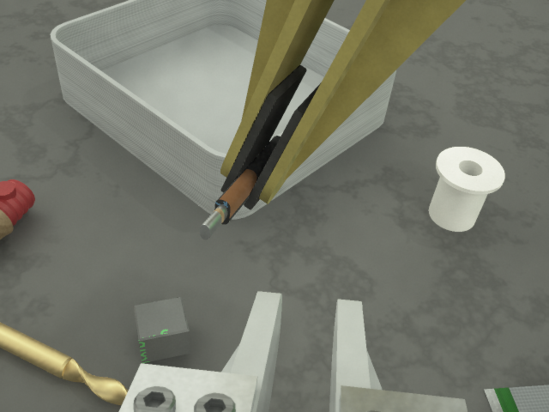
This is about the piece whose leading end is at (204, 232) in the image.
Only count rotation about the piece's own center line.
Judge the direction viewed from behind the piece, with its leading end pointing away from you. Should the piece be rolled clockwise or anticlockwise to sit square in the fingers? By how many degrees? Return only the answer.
anticlockwise, 17 degrees

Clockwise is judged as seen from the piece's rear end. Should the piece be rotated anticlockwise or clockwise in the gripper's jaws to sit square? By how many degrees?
anticlockwise, 17 degrees
